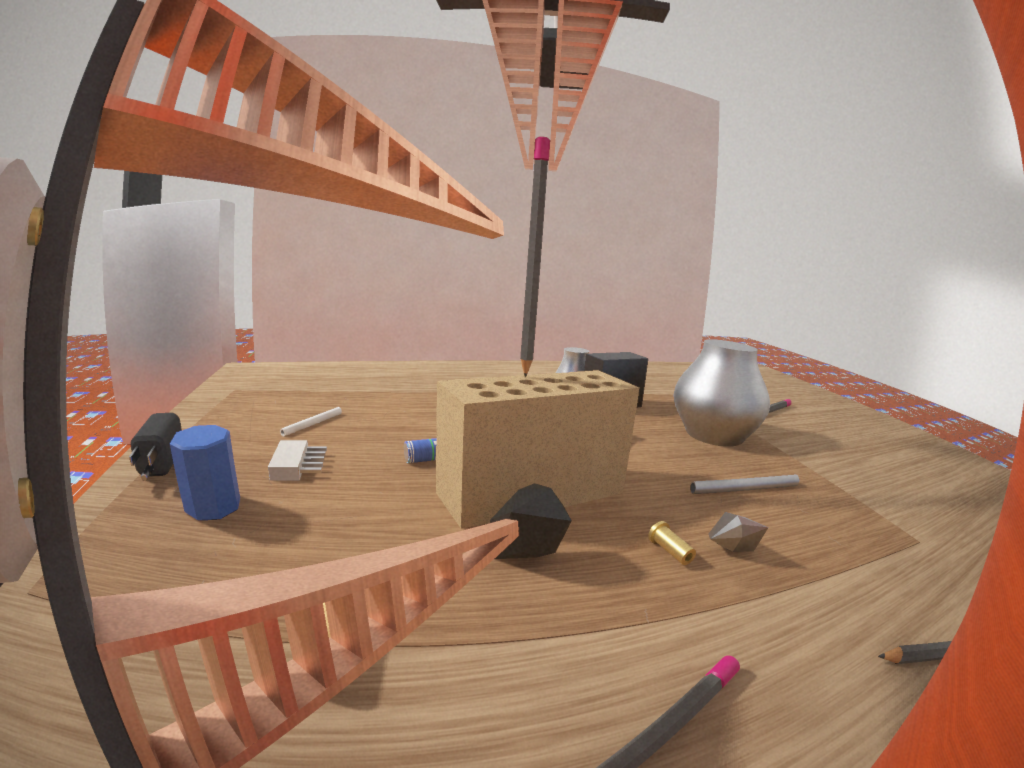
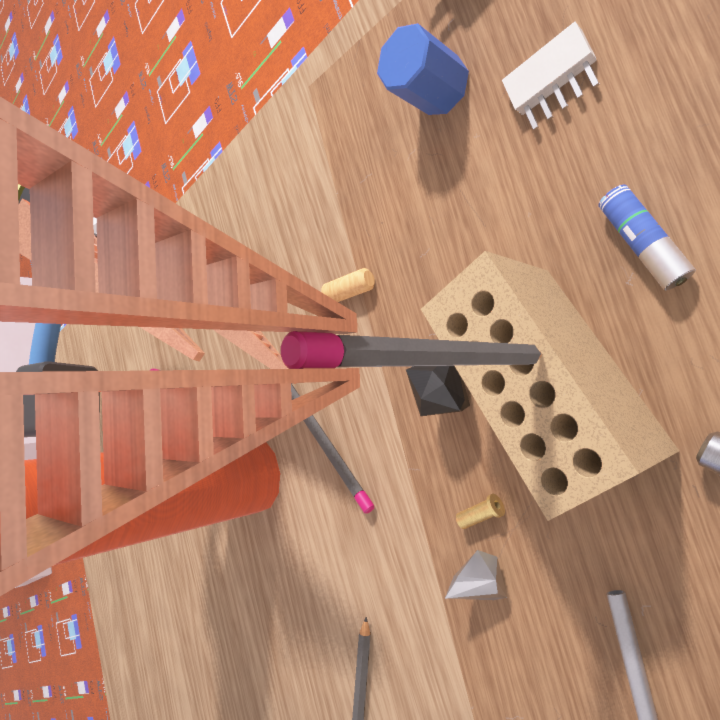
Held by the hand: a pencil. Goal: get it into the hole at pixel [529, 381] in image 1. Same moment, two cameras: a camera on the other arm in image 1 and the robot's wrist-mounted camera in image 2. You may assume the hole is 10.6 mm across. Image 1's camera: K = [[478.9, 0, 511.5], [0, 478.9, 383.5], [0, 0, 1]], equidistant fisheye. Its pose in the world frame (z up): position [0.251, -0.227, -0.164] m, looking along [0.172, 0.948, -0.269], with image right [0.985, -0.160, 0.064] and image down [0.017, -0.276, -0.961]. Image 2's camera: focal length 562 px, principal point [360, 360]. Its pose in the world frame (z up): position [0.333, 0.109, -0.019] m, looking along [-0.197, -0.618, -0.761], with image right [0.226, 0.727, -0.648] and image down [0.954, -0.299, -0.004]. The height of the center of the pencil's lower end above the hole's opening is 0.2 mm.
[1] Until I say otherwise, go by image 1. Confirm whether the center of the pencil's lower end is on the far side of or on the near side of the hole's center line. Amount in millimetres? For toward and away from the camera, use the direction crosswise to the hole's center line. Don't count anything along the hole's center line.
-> 9 mm to the far side

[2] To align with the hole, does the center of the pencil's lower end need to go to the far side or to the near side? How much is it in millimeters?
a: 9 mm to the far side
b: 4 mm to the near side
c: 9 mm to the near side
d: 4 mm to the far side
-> c

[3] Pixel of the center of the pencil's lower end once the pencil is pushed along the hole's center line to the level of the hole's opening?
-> [525, 377]

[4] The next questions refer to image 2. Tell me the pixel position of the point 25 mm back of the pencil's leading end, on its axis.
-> [513, 354]

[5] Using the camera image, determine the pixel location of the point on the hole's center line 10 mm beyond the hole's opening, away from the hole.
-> [509, 362]

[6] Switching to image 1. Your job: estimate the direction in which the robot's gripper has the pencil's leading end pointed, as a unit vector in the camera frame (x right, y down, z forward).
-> [-0.07, 0.96, 0.26]

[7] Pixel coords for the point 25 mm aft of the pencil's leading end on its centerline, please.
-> [528, 333]

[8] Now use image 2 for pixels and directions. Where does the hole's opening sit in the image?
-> [521, 362]

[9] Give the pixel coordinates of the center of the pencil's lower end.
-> [541, 354]

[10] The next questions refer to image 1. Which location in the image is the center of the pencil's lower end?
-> [525, 377]

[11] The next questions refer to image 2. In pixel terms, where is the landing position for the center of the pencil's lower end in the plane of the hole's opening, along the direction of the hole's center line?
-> [541, 354]
